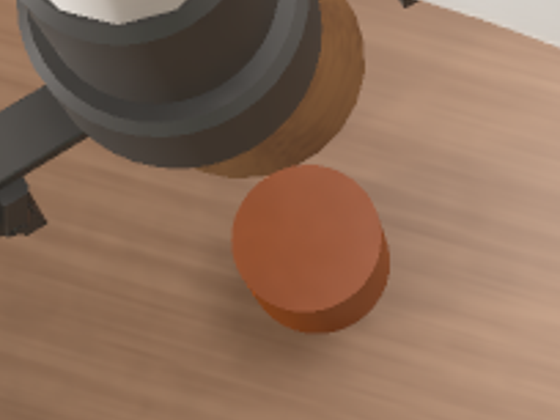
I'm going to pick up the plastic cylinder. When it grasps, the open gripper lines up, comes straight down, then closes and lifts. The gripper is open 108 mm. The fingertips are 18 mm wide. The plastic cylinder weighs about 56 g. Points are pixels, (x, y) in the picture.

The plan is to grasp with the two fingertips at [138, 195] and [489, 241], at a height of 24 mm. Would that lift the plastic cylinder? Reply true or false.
true
